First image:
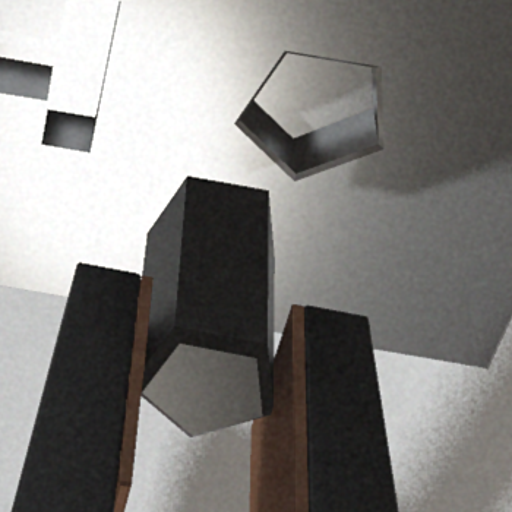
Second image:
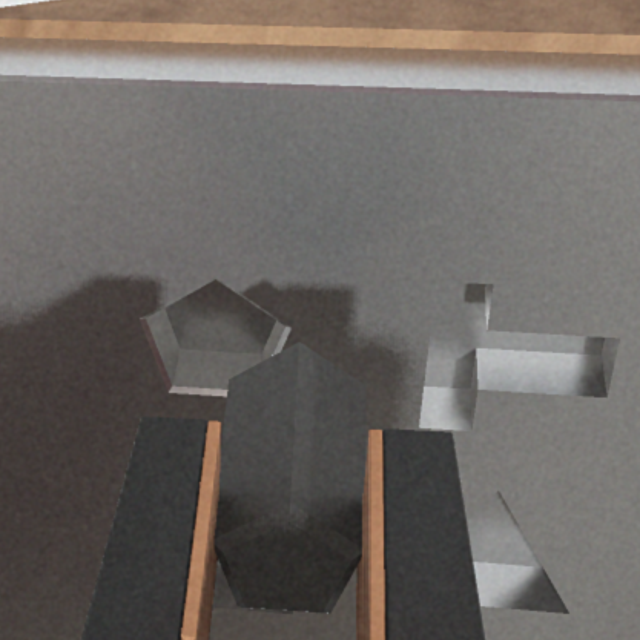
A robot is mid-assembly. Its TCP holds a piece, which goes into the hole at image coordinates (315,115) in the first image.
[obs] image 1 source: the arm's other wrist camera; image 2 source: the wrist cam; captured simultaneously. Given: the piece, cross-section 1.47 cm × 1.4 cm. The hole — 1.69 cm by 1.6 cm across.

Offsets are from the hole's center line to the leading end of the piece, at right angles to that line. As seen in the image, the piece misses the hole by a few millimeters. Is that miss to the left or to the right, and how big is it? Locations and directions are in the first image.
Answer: To the left, 12 mm

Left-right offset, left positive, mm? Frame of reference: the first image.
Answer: 12 mm

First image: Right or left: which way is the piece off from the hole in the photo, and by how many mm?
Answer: Left, 12 mm

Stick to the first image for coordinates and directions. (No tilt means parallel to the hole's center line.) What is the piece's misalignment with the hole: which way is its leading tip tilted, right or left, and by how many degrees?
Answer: Right, 2 degrees

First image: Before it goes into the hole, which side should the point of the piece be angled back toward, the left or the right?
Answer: It should be angled back toward the left.

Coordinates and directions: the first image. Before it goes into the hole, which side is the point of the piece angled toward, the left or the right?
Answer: It's angled toward the right.

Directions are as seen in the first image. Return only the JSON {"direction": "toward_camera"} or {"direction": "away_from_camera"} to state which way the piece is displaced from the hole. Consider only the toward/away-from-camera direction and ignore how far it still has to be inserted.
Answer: {"direction": "away_from_camera"}

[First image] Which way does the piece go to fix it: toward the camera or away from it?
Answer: Toward the camera, 3 mm.
